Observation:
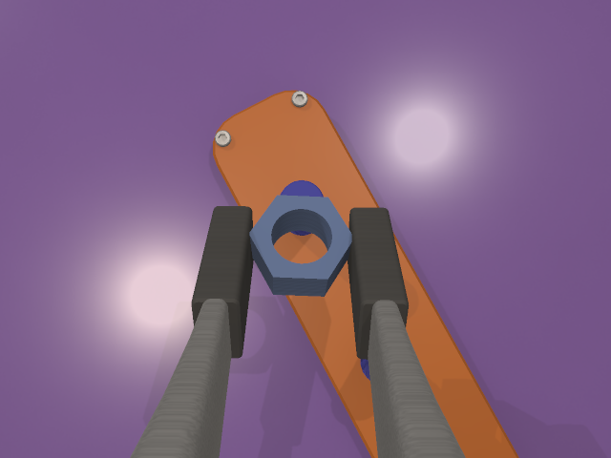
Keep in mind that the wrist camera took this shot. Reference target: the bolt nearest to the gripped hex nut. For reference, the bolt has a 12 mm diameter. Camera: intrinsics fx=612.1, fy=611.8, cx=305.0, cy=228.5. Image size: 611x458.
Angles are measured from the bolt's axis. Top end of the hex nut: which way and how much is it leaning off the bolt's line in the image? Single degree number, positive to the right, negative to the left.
2°
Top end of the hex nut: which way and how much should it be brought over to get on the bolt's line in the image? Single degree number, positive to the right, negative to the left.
-2°
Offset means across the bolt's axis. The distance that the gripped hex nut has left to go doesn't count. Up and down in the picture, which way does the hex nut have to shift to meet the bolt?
Up
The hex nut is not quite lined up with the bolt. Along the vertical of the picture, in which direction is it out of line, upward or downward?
Downward
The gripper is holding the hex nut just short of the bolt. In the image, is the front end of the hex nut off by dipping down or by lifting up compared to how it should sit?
down
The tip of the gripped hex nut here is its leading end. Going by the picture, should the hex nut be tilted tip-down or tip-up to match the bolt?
tip-up
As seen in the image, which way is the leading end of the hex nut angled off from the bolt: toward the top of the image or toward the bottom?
bottom
